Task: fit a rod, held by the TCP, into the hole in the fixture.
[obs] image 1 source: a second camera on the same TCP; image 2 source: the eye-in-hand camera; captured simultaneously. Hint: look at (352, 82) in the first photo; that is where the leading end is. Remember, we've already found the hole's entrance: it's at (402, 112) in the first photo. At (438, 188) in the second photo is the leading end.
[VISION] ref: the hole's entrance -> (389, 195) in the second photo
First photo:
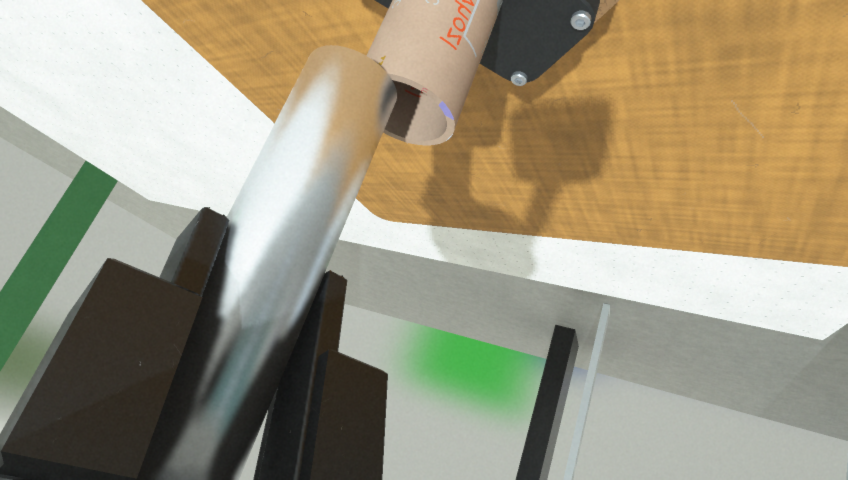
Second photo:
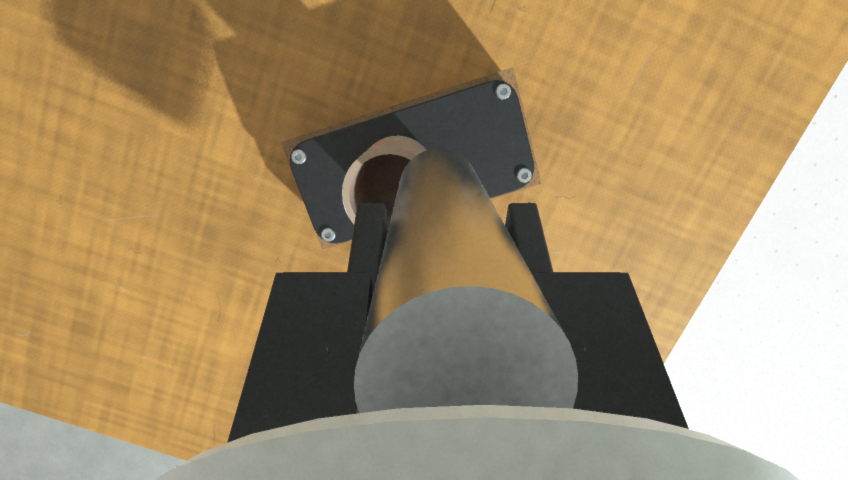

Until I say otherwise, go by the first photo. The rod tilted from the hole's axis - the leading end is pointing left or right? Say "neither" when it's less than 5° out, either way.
neither
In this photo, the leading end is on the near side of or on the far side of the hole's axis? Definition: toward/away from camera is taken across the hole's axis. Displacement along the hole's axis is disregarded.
Near side
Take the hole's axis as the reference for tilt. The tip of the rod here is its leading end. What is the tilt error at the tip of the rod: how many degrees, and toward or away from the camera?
2.0° away from the camera
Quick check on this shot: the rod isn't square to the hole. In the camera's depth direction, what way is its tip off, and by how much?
Away from the camera, 2.0°
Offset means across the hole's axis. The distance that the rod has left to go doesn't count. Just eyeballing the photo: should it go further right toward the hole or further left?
It should go further right.
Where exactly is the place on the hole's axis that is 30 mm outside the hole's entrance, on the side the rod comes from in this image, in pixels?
(363, 203)
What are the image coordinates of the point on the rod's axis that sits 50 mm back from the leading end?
(276, 246)
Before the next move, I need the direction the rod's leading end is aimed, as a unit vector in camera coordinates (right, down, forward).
[0.30, -0.89, 0.35]
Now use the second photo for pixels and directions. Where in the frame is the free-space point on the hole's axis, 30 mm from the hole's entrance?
(382, 216)
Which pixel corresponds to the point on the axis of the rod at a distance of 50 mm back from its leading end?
(445, 234)
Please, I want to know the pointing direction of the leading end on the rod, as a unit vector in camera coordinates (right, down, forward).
[0.00, -0.32, 0.95]
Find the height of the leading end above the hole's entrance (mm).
0.6 mm
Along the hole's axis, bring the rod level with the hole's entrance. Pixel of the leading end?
(438, 187)
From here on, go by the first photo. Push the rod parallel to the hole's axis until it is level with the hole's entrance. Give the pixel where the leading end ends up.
(353, 80)
